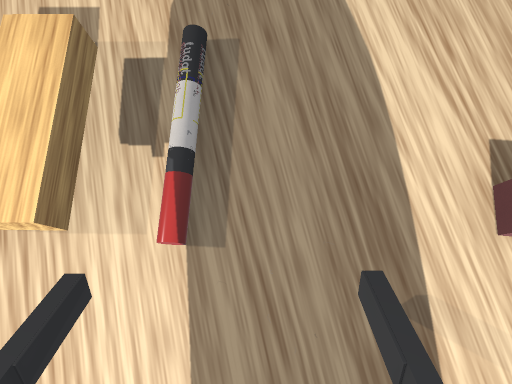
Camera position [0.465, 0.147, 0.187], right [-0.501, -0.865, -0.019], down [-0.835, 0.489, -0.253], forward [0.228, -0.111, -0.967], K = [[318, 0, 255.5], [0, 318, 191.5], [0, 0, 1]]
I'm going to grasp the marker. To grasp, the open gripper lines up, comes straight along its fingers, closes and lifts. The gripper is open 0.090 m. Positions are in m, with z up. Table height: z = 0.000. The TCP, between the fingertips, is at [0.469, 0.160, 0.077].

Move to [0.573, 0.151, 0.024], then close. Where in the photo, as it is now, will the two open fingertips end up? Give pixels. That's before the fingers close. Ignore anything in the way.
[84, 111] and [241, 109]

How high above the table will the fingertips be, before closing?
0.024 m

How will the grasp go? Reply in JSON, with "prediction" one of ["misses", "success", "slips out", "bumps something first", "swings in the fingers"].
{"prediction": "misses"}

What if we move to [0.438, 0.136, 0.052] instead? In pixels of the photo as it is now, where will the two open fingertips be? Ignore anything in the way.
[207, 321] and [436, 320]

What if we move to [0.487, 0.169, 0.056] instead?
[78, 256] and [299, 254]

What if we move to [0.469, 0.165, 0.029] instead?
[131, 288] and [319, 286]

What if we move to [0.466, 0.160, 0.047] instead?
[129, 290] and [343, 288]
